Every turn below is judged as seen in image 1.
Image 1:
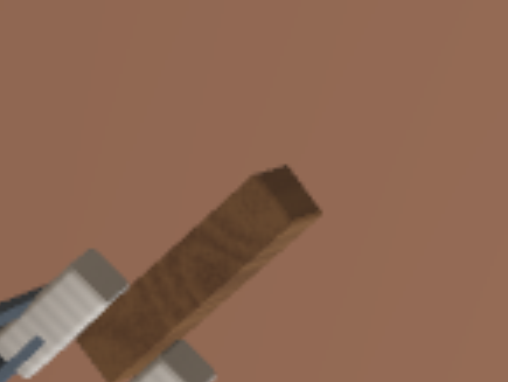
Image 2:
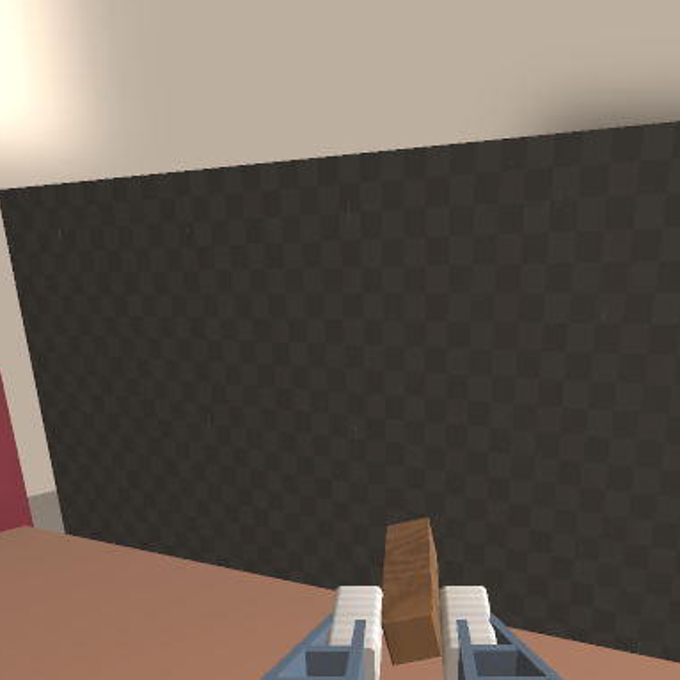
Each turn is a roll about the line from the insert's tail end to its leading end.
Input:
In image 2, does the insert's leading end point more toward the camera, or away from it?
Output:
away
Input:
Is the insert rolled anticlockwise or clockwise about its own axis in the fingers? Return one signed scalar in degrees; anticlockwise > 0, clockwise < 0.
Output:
-13
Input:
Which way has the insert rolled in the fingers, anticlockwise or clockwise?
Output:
clockwise
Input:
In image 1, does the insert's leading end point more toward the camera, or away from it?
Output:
toward
